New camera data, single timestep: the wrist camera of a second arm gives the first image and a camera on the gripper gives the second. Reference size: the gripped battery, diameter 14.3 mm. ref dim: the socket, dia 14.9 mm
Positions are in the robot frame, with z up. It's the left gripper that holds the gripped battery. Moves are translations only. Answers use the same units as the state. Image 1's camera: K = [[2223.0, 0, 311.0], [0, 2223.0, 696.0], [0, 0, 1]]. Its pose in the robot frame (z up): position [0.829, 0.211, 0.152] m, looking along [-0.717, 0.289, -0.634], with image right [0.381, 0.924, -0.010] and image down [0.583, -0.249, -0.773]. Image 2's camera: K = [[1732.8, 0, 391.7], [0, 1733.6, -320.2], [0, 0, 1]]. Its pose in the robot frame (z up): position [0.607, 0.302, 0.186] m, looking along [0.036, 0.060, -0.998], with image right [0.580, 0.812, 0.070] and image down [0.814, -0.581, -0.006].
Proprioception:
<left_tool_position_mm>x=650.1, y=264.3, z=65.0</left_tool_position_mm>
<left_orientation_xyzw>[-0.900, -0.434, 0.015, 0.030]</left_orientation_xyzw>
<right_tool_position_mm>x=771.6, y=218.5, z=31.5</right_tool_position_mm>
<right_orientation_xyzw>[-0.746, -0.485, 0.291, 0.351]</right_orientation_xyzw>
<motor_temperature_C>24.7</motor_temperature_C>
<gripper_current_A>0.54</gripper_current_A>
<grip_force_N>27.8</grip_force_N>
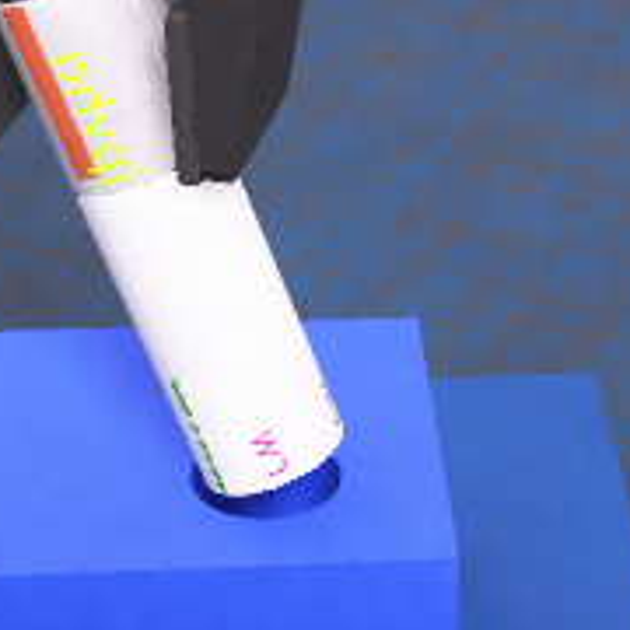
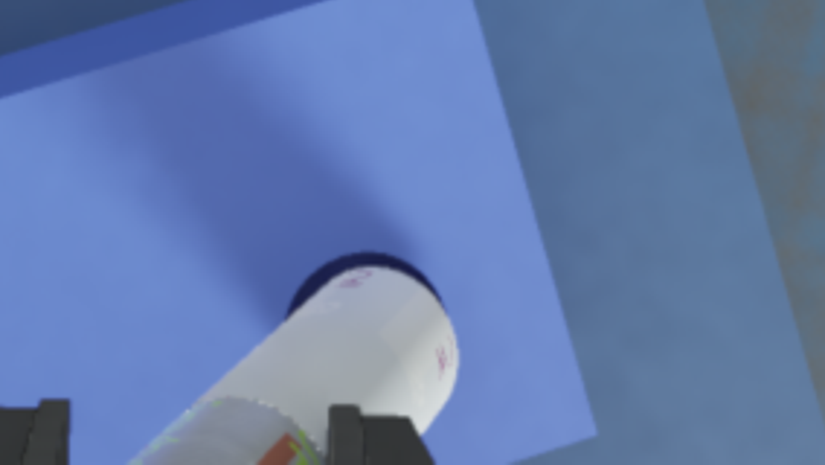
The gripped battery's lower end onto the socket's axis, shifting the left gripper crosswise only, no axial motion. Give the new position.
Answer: x=649.2, y=263.6, z=65.0

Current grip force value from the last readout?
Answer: 27.8 N
